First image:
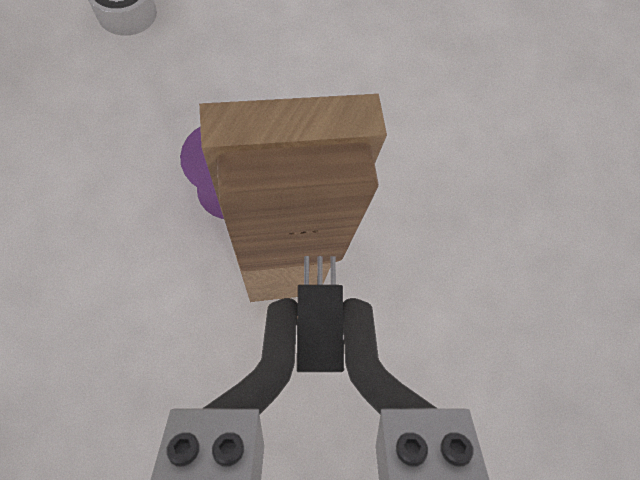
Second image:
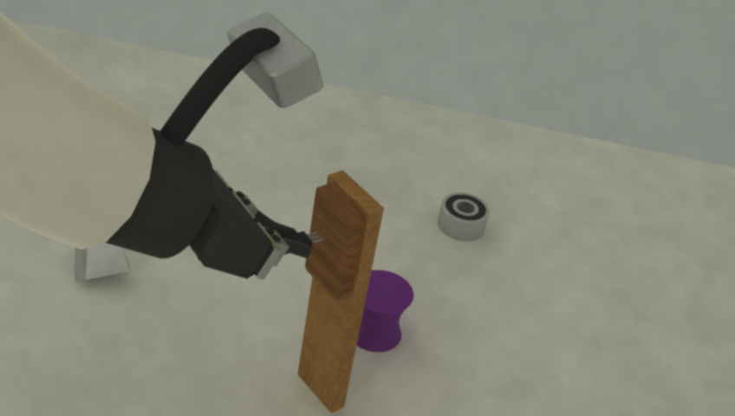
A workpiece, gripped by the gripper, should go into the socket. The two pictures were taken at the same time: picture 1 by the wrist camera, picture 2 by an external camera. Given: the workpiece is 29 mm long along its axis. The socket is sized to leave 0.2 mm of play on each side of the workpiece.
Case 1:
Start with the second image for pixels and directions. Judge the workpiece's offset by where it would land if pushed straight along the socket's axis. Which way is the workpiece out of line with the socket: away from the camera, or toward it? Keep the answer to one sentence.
It is out of line toward the camera.
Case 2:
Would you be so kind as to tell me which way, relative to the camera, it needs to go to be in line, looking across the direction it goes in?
Away from the camera
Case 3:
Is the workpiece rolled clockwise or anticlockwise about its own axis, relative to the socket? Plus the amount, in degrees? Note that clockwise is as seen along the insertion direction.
Anticlockwise, 3°
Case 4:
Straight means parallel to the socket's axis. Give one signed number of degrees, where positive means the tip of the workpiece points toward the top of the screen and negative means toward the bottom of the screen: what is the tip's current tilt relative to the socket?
-5
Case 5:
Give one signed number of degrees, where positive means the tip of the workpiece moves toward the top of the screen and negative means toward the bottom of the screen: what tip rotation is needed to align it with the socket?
5
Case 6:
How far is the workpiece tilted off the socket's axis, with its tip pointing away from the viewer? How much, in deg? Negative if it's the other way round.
-5
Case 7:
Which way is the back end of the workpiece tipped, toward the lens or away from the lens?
Away from the lens
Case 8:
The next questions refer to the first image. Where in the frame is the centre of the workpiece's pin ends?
[319, 256]
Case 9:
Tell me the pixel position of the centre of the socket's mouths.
[303, 232]
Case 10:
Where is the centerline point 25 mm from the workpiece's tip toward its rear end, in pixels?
[320, 353]
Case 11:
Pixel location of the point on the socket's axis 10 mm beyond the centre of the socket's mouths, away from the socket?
[307, 264]
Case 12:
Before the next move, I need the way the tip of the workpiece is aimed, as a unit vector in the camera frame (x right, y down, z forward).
[0.00, -0.95, 0.31]
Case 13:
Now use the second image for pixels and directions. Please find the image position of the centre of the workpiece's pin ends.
[319, 236]
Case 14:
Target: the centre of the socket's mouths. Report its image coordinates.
[329, 243]
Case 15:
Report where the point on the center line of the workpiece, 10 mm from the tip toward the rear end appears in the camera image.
[305, 239]
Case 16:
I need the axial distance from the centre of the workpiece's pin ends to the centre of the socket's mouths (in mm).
11.7 mm
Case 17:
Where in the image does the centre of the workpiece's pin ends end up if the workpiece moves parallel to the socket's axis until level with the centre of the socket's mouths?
[334, 230]
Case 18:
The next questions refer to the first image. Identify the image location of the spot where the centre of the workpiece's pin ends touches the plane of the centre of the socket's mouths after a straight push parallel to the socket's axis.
[314, 216]
